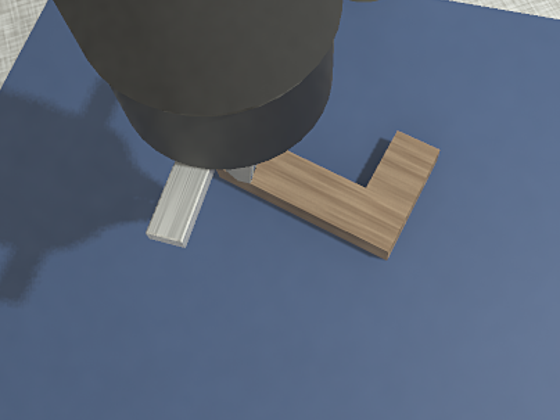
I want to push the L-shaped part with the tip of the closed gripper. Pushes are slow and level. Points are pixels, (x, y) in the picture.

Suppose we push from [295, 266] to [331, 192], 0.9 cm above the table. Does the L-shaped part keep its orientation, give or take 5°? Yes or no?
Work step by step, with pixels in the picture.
In the picture, it goes mostly up.
The center of mass is at [336, 187].
The push's line passes through the center of mass.
Pushing up, through the center of mass, slides it with almost no turn.
Answer: Yes
